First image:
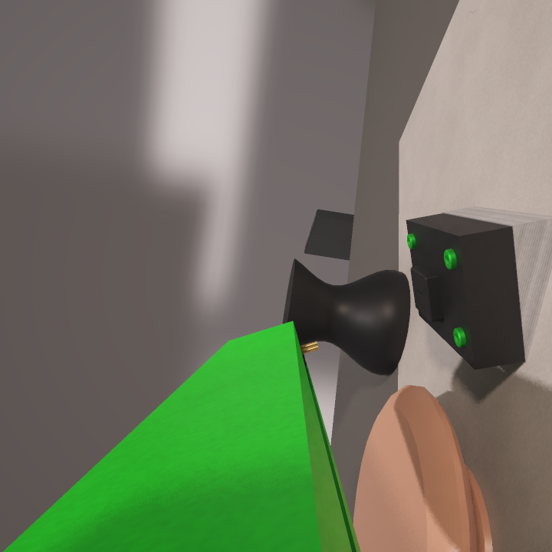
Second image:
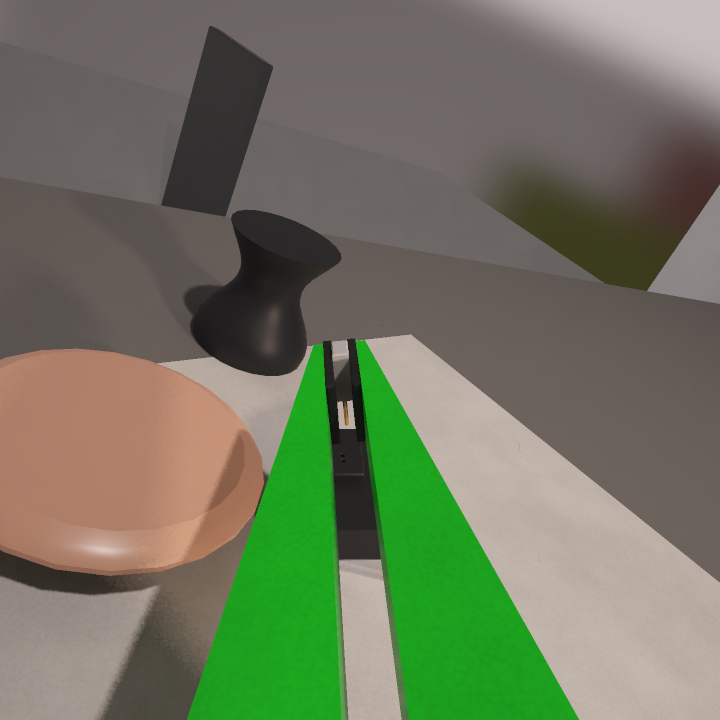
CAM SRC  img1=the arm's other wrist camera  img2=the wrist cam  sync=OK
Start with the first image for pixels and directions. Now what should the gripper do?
Tilt the held plug's tail end 7° toward the top of the picture, pivoting on its tip. Shift the held plug 8 mm toward the top of the picture and 20 mm further from the camera. Then guide it straight in.

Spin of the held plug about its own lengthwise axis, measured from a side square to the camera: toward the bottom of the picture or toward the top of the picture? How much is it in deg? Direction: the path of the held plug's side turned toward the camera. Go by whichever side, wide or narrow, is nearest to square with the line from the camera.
Can't tell exactly from this view: probably between 4° up and 24° down. I'd look again from closer, or from another side.
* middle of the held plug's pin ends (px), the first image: [317, 345]
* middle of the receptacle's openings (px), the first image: [419, 293]
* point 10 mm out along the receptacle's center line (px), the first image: [381, 300]
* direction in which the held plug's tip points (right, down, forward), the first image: [0.95, -0.30, -0.06]
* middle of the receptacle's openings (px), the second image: [342, 457]
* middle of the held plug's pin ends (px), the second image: [346, 420]
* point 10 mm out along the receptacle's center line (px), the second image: [344, 429]
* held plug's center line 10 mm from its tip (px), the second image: [343, 385]
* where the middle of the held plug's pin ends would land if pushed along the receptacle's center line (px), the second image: [341, 511]
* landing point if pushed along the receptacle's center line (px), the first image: [448, 322]

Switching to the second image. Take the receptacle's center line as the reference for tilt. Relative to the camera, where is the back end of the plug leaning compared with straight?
Toward the camera

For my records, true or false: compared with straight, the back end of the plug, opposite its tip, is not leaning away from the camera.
True
